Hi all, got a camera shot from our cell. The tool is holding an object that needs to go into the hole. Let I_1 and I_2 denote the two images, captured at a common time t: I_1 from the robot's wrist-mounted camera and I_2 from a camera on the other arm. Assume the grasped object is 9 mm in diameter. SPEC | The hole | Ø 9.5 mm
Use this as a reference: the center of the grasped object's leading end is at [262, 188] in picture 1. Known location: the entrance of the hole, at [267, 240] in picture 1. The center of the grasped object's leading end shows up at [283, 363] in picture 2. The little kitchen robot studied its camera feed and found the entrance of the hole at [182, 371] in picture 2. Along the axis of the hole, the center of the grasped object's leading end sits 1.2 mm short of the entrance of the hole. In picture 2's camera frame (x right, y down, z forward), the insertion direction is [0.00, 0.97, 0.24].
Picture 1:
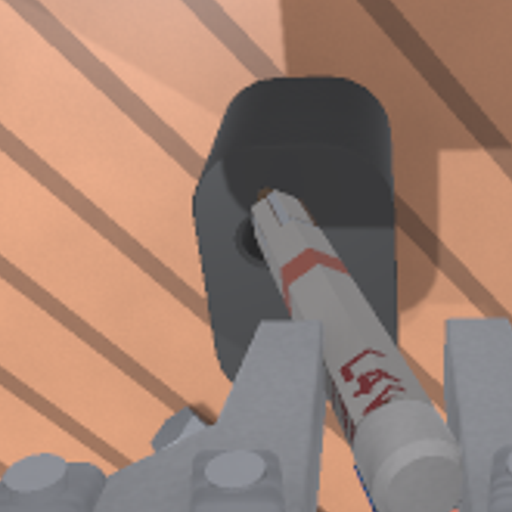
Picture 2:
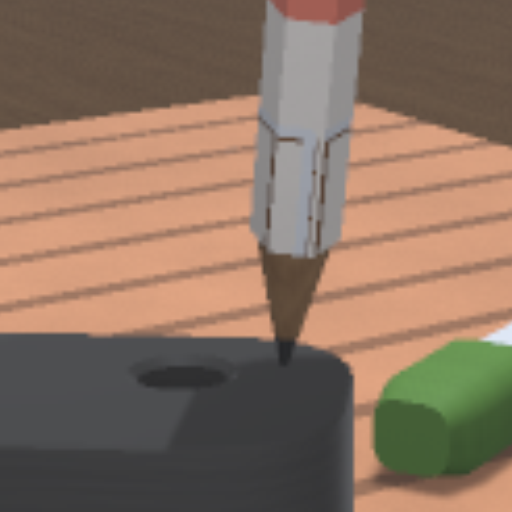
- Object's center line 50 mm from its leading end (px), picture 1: [328, 310]
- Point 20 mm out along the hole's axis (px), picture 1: [255, 300]
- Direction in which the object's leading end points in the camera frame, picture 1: [-0.28, -0.43, 0.86]
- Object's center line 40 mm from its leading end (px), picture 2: [315, 6]
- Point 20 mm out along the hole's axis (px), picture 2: [178, 179]
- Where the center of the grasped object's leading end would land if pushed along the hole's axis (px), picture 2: [284, 374]
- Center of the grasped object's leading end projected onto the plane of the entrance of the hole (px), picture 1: [263, 186]
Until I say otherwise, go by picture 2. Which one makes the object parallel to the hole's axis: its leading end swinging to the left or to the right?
Right
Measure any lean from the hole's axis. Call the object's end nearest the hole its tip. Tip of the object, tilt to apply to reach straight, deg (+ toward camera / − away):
16.2°
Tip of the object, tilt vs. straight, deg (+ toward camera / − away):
-16.2°
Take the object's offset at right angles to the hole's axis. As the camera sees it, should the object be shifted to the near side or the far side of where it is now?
the far side
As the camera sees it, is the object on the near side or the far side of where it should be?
the near side
